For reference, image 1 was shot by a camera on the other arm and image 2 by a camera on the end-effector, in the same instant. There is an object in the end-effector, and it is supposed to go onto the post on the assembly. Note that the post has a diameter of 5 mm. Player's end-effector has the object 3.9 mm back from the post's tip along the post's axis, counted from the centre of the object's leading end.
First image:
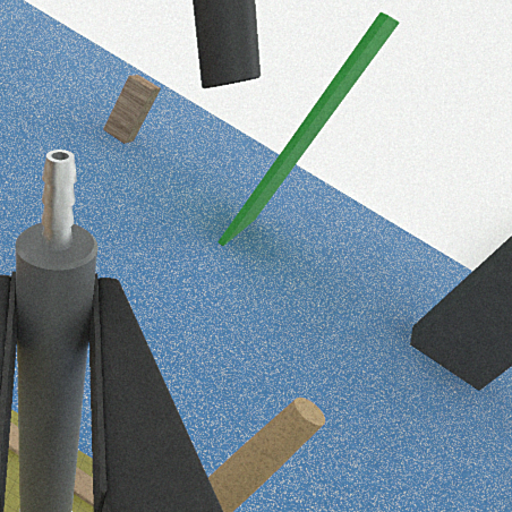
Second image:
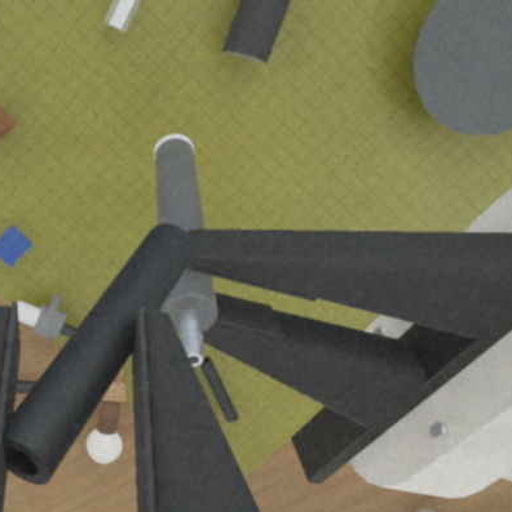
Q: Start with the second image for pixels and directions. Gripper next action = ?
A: Swing the object's rear end 24° right, pivoting on its leading end. Shift the object 2.3 mm right and 33.2 mm to the far side. Then guide it straight on.
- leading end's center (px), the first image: [230, 83]
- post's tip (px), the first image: [60, 155]
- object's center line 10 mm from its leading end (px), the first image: [224, 16]
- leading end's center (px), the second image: [171, 244]
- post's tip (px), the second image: [193, 359]
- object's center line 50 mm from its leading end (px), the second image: [24, 455]
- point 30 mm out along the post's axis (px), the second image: [204, 477]
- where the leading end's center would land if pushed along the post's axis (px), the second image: [170, 232]
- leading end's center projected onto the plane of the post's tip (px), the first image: [225, 107]

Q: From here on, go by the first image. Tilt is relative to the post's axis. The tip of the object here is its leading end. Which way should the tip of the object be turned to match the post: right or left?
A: Left

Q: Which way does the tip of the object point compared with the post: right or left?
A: Right

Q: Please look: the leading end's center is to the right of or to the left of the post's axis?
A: right

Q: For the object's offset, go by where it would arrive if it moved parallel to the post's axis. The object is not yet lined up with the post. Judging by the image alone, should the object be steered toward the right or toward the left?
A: Toward the left
